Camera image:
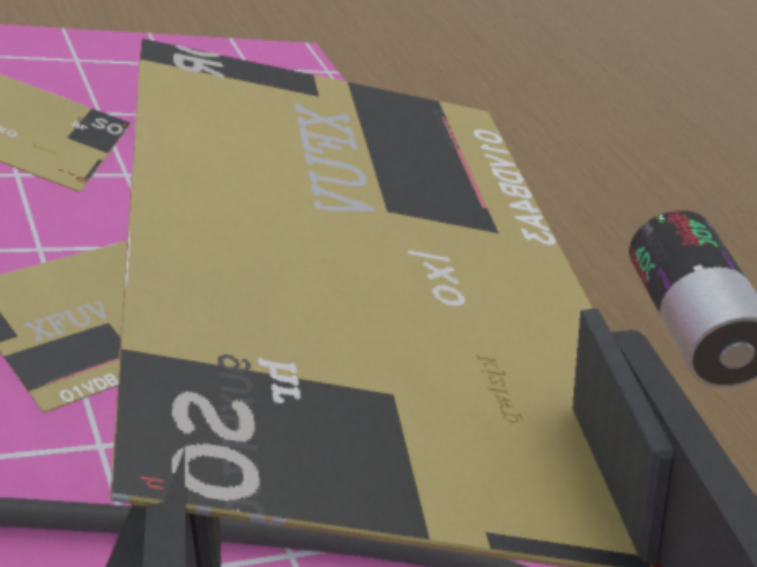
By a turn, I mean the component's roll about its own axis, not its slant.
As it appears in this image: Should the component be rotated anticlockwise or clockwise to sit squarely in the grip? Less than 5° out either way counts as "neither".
Anticlockwise
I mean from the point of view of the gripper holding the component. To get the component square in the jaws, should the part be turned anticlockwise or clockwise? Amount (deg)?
19° anticlockwise
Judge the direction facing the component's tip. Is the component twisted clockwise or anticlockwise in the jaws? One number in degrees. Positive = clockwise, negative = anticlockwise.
-19
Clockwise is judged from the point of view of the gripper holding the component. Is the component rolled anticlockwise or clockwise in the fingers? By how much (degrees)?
19° clockwise
